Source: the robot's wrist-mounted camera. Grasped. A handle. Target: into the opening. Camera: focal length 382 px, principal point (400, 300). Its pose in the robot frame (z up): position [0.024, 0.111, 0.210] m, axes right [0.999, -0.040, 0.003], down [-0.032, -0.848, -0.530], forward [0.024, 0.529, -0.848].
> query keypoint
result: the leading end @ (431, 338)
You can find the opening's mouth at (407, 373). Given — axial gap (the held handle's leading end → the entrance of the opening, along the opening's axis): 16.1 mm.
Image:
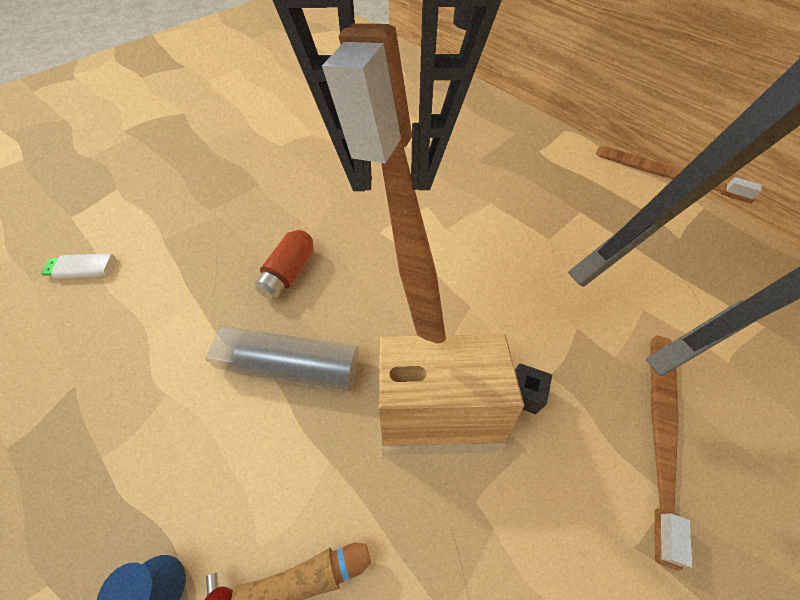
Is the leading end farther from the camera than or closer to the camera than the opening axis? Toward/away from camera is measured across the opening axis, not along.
Farther
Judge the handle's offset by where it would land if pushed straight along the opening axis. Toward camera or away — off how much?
11.1 mm away from the camera.
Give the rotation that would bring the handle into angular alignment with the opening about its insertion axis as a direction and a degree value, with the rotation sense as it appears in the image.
anticlockwise 26 deg
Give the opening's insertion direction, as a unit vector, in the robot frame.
[0.00, -0.17, -0.99]
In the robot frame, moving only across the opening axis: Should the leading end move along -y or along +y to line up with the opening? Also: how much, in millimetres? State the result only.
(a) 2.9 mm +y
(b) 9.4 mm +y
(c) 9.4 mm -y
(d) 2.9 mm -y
c
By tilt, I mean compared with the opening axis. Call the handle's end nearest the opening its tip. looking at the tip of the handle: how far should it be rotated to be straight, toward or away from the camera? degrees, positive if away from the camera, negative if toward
-10°
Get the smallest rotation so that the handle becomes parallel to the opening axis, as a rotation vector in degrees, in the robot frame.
[-9, 10, -2]
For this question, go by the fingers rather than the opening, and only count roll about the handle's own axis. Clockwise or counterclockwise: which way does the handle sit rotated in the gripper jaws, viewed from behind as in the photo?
Clockwise
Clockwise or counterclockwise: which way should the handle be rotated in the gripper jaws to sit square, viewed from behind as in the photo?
Counterclockwise
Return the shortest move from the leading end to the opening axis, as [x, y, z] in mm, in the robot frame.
[-12.0, -9.4, 1.7]
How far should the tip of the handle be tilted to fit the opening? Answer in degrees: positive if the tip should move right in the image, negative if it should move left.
-9°
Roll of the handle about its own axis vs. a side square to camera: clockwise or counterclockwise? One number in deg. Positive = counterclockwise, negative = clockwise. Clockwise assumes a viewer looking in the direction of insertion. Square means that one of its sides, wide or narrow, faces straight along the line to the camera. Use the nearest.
-32
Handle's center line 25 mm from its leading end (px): (426, 313)
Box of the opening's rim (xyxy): [389, 366, 426, 381]
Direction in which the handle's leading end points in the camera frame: [0.16, 0.53, 0.83]
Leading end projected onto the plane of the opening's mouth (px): (429, 357)
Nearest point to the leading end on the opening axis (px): (408, 356)
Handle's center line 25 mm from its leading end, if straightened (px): (435, 305)
